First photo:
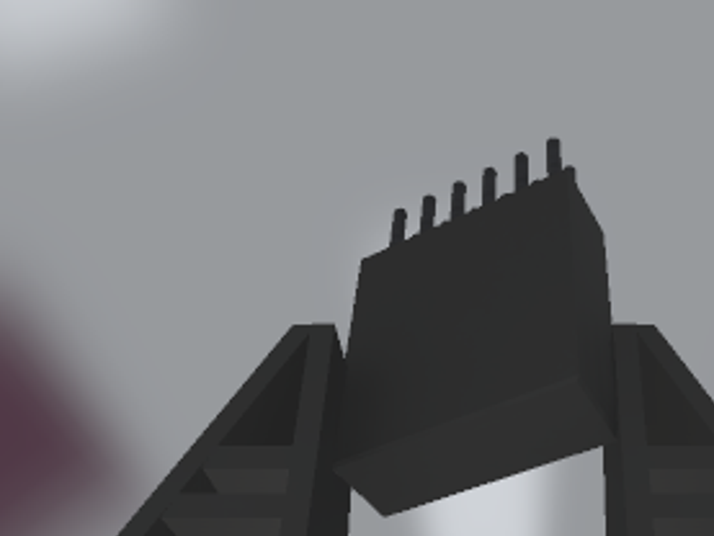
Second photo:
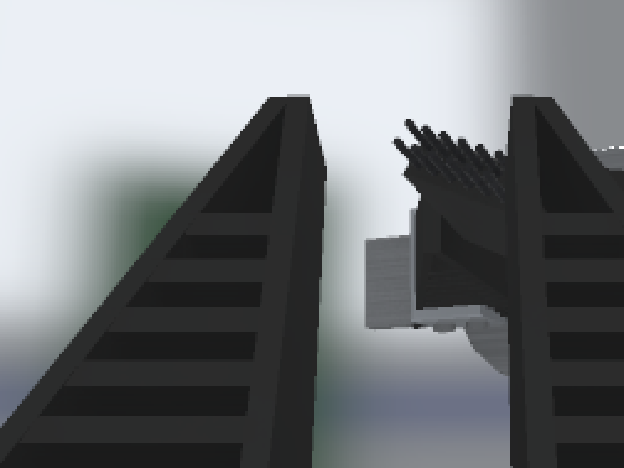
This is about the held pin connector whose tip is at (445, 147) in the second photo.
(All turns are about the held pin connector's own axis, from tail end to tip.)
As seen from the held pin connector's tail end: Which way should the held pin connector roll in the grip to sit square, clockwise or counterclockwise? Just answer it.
clockwise
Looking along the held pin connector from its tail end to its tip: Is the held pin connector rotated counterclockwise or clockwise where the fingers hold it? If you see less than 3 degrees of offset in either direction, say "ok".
counterclockwise
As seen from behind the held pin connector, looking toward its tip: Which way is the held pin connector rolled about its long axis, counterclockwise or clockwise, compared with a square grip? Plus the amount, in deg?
27.7 degrees counterclockwise
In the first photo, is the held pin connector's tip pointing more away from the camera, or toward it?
away
